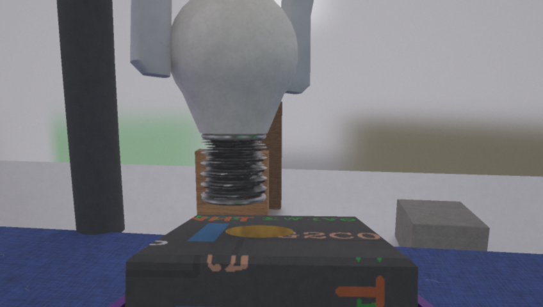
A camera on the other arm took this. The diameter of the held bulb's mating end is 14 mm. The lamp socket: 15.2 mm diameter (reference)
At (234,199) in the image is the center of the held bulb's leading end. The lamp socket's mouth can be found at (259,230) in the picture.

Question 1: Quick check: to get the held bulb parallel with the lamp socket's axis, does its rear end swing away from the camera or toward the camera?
away
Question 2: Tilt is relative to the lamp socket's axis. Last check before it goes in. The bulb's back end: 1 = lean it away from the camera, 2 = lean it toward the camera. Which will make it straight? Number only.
1
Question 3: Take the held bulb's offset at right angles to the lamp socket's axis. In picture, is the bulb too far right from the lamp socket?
No
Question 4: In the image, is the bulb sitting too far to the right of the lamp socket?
No
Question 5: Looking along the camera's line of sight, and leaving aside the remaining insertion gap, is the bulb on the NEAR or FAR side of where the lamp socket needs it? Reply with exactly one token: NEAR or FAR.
NEAR
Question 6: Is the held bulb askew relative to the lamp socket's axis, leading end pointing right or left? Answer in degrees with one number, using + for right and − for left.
+0.7
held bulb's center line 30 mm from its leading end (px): (233,55)
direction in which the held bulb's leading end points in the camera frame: [0.00, 1.00, 0.08]
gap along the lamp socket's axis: 7.5 mm
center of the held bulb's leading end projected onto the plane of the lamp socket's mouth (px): (233,235)
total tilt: 5.3°
